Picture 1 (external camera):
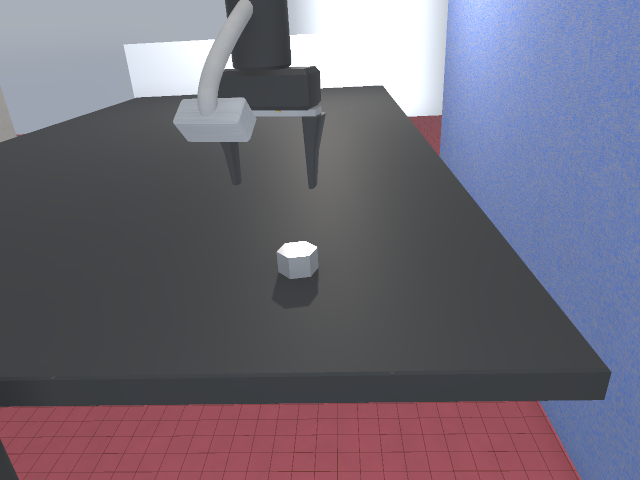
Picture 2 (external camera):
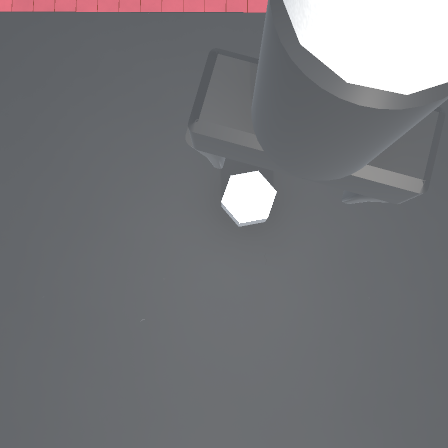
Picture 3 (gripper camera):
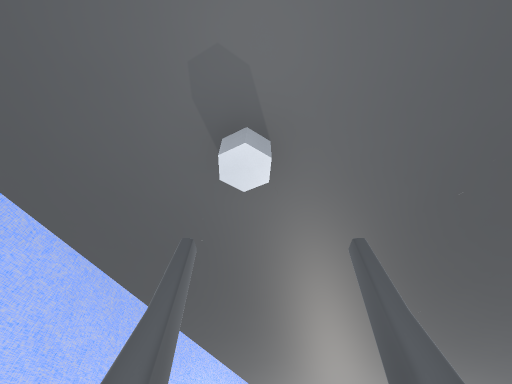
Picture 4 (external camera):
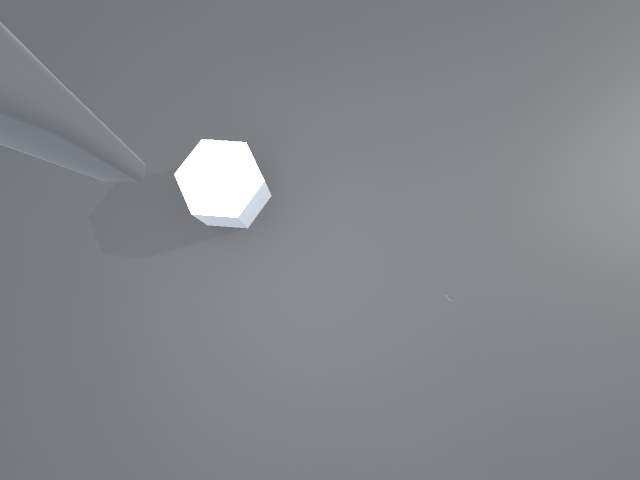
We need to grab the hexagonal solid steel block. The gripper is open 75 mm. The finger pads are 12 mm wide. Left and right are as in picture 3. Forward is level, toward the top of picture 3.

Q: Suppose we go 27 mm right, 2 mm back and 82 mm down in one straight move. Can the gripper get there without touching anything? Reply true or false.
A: false
